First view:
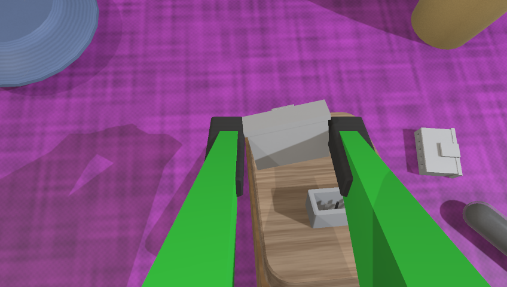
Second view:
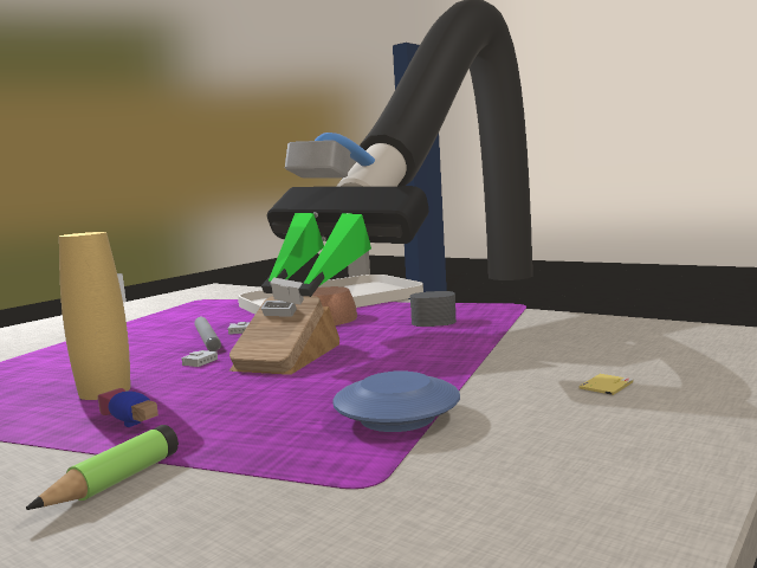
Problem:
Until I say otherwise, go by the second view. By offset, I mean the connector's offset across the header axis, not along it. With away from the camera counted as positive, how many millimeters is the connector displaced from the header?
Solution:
-19.8 mm

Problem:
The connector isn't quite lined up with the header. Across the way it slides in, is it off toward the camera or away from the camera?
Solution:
toward

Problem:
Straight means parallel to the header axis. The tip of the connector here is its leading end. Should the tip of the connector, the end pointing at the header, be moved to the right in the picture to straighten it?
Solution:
Yes

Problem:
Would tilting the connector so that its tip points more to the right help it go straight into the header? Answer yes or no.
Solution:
yes

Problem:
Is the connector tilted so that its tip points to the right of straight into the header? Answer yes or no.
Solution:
no

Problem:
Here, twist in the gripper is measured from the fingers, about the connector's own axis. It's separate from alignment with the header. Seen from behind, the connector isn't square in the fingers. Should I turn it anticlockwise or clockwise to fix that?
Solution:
clockwise

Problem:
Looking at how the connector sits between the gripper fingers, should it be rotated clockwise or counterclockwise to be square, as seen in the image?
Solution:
Clockwise

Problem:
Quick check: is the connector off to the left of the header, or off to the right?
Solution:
It's off to the right.

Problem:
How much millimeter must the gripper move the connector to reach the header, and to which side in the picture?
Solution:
10.4 mm to the left

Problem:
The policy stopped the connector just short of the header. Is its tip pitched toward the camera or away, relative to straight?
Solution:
Its tip is pitched away from the camera.

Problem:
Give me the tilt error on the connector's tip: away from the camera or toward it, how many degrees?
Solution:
Away from the camera, 7.0°

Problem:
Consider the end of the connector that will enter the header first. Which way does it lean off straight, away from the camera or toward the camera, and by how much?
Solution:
Away from the camera, 7.0°
